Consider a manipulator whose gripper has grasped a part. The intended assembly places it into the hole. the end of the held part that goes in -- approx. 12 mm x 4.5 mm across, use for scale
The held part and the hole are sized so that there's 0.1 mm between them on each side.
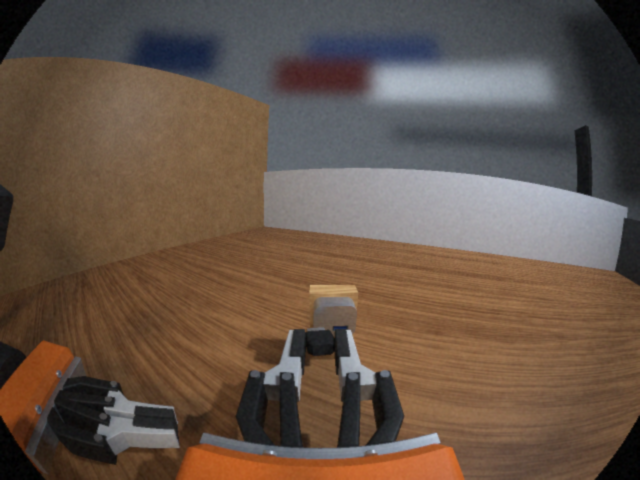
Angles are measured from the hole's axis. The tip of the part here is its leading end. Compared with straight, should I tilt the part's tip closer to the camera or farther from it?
Closer to the camera.
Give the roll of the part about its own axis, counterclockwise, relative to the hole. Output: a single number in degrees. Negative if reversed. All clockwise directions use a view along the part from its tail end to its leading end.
1
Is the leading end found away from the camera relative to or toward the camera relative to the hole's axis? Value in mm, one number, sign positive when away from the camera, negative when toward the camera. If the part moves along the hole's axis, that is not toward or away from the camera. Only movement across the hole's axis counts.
-10
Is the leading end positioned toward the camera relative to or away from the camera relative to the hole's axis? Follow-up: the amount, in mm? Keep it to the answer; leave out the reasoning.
10 mm toward
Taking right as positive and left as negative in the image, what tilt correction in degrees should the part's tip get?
9°
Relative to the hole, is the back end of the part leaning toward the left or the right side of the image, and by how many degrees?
Toward the right side, 9 degrees
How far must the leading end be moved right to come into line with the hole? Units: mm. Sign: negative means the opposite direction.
18
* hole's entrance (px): [340, 328]
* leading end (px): [315, 330]
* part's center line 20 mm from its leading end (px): [319, 342]
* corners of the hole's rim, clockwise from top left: [332, 326], [348, 325], [348, 330], [332, 331]
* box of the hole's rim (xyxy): [332, 325, 348, 331]
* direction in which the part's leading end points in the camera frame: [-0.15, 0.03, 0.99]
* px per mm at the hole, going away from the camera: 1.0
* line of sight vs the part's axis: 23°
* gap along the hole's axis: 14 mm
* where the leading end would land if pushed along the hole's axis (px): [315, 320]
